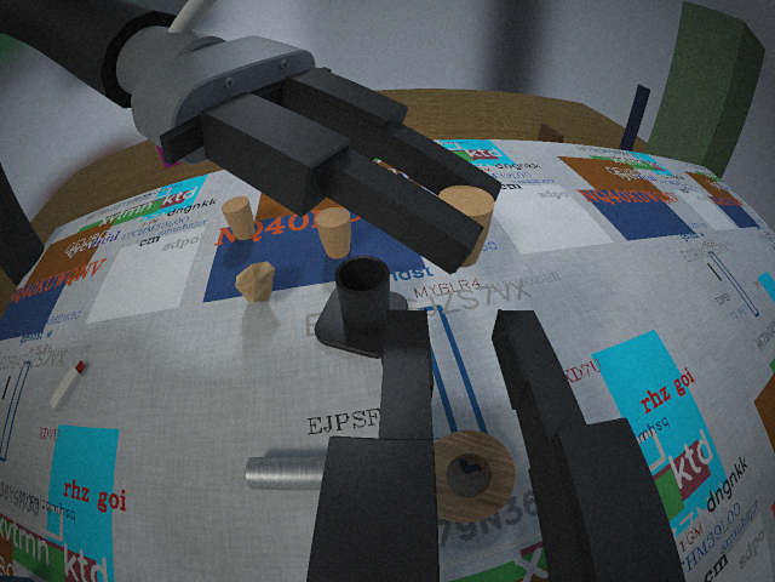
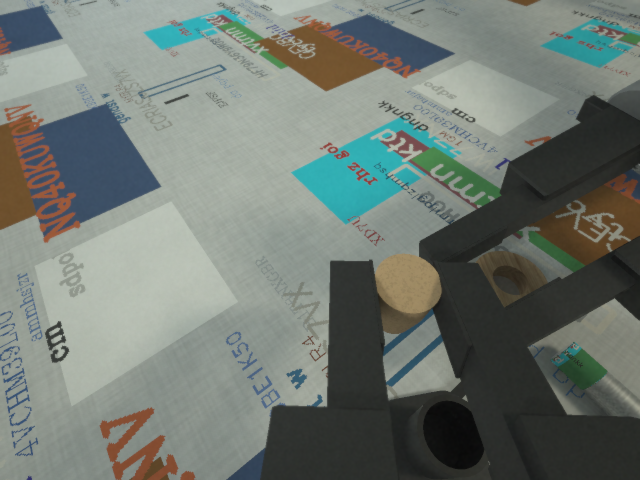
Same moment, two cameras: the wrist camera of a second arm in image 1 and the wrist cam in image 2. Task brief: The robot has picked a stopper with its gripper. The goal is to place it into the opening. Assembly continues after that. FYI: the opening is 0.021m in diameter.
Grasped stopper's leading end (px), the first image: (460, 254)
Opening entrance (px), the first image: (362, 273)
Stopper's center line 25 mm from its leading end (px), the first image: (465, 206)
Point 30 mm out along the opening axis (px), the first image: (356, 220)
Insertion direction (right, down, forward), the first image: [0.02, 0.66, 0.75]
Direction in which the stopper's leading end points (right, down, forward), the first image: [0.07, 0.66, 0.75]
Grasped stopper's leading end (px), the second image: (392, 314)
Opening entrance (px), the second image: (453, 433)
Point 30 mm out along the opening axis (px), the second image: (485, 418)
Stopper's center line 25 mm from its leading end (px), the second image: (405, 286)
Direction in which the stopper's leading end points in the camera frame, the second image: [0.00, 0.56, 0.83]
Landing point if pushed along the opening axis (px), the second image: (388, 326)
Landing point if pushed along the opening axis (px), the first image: (456, 274)
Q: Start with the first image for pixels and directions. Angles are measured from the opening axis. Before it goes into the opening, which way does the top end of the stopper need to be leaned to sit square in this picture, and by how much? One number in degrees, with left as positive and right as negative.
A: -3°
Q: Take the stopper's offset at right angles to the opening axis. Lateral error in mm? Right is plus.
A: 43.1 mm
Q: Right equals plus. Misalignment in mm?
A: 43.1 mm
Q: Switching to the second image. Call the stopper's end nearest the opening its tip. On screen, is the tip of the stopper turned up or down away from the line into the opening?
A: up
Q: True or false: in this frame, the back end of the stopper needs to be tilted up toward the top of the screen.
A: True
